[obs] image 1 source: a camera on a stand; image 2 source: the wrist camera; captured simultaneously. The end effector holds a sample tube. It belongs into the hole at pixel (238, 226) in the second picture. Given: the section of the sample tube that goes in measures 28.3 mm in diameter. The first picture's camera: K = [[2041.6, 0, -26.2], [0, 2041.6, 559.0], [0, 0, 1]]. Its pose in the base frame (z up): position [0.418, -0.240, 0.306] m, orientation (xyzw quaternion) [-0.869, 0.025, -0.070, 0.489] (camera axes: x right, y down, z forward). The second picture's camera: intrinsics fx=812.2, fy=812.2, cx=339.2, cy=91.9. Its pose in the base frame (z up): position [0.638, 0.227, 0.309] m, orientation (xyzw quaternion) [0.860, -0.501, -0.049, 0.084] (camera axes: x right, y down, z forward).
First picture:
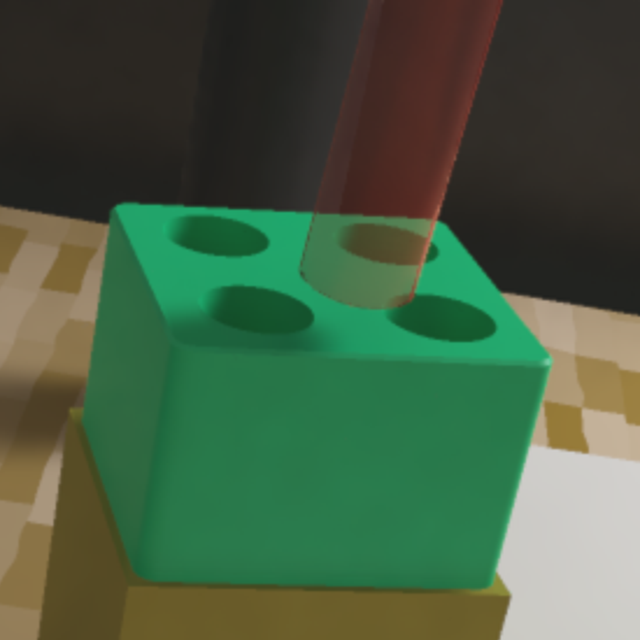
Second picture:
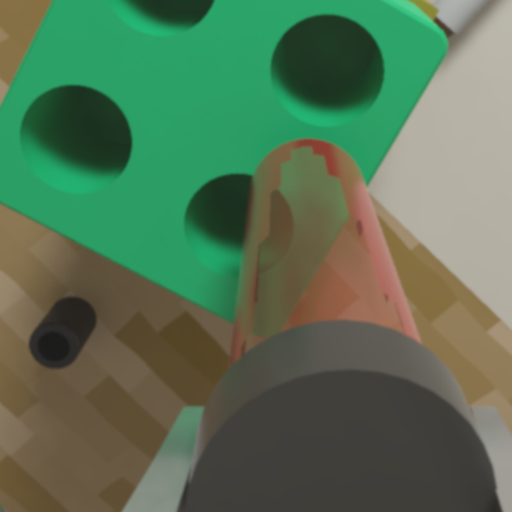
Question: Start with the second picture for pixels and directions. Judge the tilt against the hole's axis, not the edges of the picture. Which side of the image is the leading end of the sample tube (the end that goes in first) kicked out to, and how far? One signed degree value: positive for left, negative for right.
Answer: 3.9°
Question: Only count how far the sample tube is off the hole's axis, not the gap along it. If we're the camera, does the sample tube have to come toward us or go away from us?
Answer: away from us
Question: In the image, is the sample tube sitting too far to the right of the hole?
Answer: Yes
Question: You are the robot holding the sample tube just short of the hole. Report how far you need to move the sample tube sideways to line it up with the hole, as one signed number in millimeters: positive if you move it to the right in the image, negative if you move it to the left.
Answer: -14.9 mm
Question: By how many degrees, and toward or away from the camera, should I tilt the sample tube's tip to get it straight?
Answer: 1.6 degrees, toward the camera.
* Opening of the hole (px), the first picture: (256, 309)
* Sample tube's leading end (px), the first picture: (355, 284)
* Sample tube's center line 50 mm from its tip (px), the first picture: (410, 88)
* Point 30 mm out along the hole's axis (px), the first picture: (277, 194)
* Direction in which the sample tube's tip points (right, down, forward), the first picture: [-0.15, 0.82, 0.55]
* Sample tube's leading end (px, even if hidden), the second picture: (307, 193)
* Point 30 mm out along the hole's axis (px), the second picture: (222, 273)
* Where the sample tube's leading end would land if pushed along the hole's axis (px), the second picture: (309, 179)
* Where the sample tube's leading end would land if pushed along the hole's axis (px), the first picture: (345, 329)
